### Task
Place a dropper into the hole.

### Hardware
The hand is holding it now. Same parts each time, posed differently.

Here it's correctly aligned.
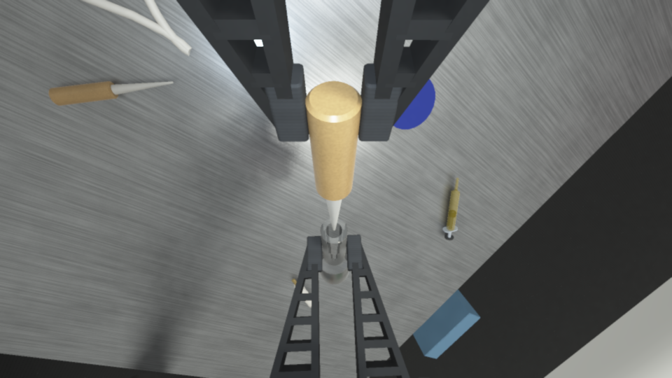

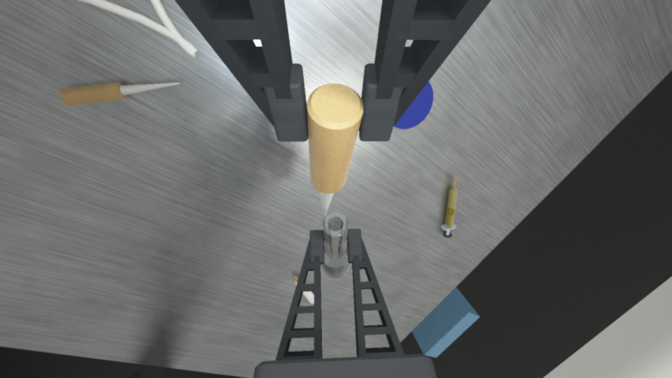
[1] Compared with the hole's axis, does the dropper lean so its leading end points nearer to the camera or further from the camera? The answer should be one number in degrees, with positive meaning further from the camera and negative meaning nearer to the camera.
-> 6

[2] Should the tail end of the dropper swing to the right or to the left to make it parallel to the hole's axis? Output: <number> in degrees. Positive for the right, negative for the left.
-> -3
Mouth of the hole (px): [335, 223]
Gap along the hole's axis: 7.8 mm

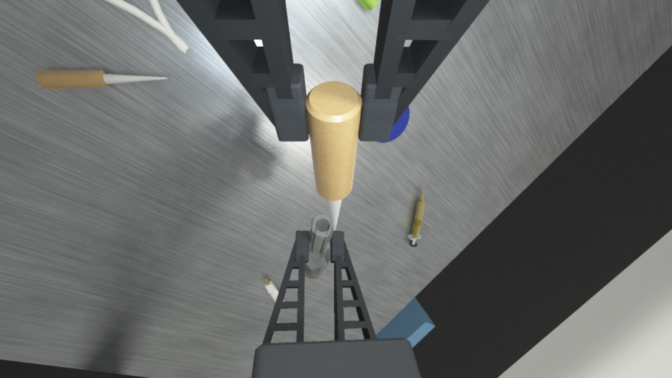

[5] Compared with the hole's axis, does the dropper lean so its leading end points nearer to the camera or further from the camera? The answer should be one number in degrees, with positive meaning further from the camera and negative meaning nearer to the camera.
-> 4

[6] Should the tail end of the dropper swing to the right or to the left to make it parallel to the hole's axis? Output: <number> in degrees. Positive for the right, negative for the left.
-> 7
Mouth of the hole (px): [322, 225]
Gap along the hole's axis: 19.3 mm

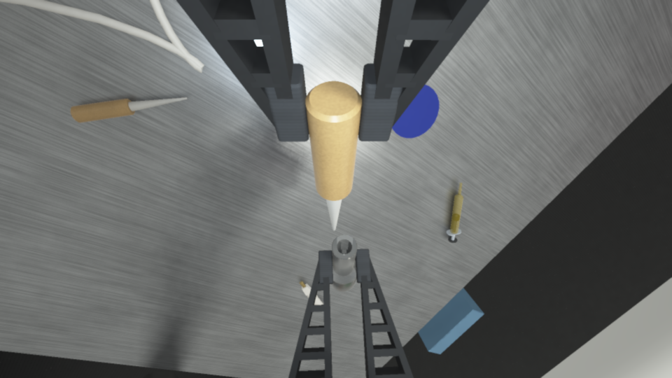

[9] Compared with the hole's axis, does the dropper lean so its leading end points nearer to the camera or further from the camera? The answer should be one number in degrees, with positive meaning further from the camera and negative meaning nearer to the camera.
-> -1

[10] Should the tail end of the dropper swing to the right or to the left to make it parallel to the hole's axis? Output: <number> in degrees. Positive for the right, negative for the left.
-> -1
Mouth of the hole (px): [344, 246]
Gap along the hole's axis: 15.3 mm
